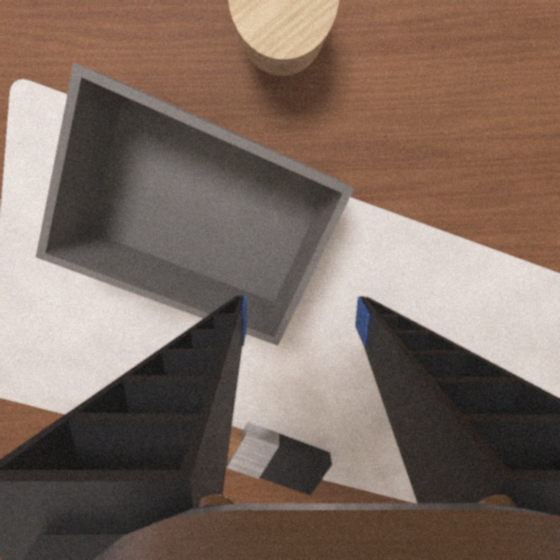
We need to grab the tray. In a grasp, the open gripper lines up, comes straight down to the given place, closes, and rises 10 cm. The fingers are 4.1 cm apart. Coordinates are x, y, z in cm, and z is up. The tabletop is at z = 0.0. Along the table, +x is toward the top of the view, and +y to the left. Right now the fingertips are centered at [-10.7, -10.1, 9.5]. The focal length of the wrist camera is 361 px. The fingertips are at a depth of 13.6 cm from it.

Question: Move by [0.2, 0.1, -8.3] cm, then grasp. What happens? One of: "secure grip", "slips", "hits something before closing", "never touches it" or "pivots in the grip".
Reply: secure grip

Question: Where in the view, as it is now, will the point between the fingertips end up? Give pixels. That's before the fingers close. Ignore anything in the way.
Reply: [290, 246]

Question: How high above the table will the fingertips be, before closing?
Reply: 1.2 cm

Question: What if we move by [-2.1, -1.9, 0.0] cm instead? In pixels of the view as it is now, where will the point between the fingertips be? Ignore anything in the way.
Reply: [349, 358]

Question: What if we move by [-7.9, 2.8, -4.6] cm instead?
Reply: [244, 401]
